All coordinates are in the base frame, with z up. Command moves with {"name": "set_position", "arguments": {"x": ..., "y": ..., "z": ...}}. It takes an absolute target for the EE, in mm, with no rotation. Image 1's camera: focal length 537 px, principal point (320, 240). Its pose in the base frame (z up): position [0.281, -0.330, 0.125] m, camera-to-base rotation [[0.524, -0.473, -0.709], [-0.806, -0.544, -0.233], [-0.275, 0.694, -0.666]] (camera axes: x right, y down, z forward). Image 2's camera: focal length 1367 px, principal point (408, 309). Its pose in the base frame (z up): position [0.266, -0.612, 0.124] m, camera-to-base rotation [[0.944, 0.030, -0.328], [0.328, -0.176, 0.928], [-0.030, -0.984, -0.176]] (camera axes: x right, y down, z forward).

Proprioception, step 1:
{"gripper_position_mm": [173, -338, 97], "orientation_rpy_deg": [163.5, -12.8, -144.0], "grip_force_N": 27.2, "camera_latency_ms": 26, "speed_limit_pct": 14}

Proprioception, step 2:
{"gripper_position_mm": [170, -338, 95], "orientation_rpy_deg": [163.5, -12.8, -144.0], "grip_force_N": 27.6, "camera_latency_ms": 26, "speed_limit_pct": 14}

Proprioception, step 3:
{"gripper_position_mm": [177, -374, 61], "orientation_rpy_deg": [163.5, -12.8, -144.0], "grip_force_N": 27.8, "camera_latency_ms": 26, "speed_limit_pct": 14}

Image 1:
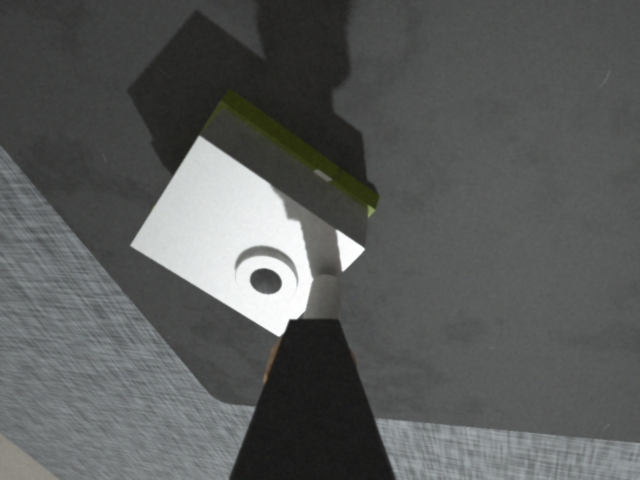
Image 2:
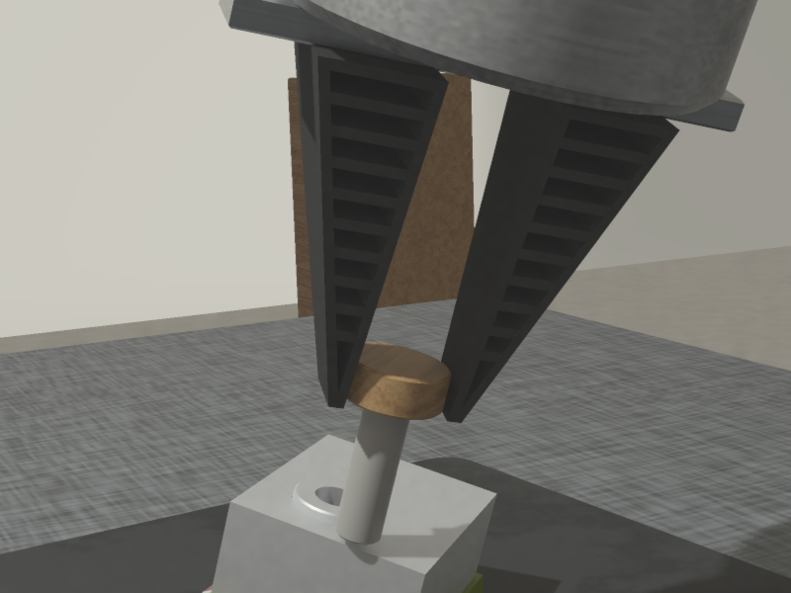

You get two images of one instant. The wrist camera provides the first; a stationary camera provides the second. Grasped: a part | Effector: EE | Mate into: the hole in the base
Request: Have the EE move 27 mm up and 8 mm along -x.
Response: {"name": "set_position", "arguments": {"x": 169, "y": -374, "z": 88}}
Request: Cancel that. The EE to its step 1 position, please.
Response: {"name": "set_position", "arguments": {"x": 173, "y": -338, "z": 97}}
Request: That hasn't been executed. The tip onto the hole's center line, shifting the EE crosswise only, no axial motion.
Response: {"name": "set_position", "arguments": {"x": 167, "y": -360, "z": 64}}
